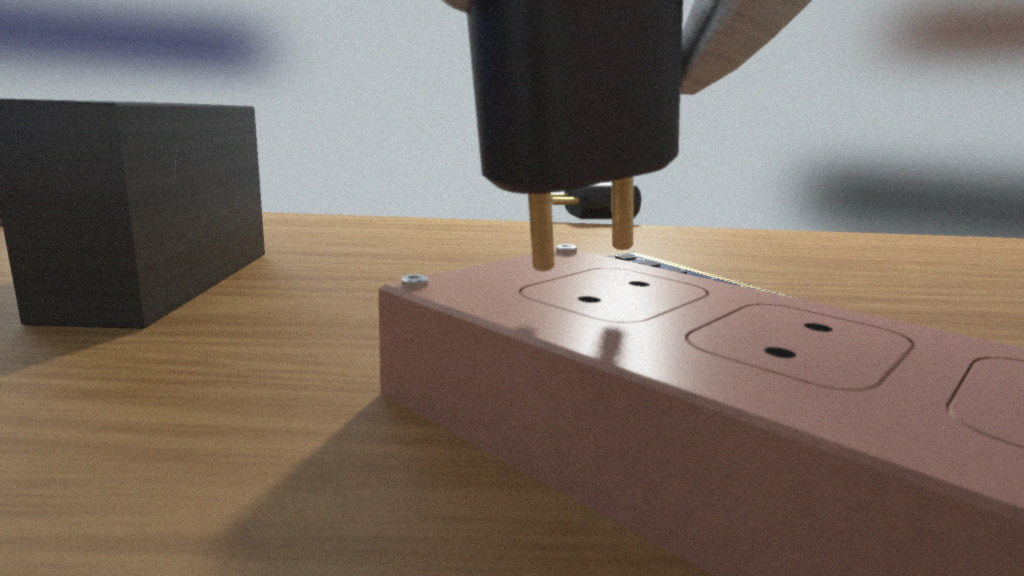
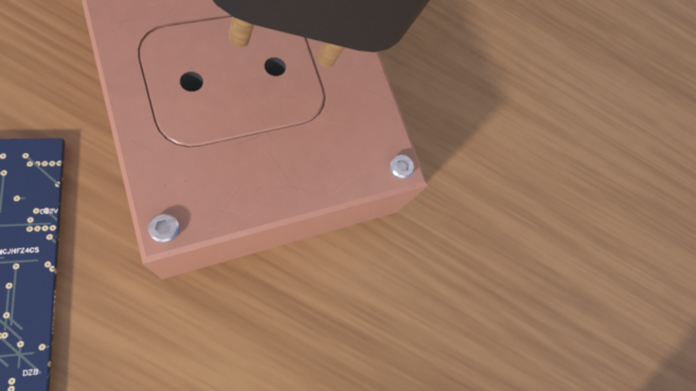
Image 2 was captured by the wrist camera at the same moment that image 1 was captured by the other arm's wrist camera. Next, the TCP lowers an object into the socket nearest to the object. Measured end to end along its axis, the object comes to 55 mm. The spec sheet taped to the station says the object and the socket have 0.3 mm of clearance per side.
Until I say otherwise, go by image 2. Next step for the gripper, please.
Swing the object's tail end 9.1 degrees to the left and 3.3 degrees nearer to the camera, pivoting on its tip. Turn it 19.9 degrees anticlockwise, as seen from its tail end. Move the object 10.3 mm to the left and 1.9 mm nearer to the camera. Then push it straight in.

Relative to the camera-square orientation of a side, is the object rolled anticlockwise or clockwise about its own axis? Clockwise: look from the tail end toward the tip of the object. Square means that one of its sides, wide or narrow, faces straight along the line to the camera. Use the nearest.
anticlockwise
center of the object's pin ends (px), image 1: (584, 257)
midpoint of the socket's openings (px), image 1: (615, 291)
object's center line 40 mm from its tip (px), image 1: (577, 46)
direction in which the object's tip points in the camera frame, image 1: [0.07, 0.92, 0.39]
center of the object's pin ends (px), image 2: (283, 50)
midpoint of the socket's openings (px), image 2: (234, 73)
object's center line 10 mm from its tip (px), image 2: (295, 20)
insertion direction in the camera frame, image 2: [-0.21, 0.29, 0.94]
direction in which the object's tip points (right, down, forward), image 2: [-0.36, 0.33, 0.88]
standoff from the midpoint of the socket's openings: 8.7 mm
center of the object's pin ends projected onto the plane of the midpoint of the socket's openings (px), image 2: (280, 71)
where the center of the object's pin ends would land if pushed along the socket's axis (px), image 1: (581, 298)

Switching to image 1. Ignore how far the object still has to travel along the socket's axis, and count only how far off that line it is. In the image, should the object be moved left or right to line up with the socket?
Right

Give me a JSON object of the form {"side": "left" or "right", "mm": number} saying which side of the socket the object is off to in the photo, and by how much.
{"side": "left", "mm": 7.0}
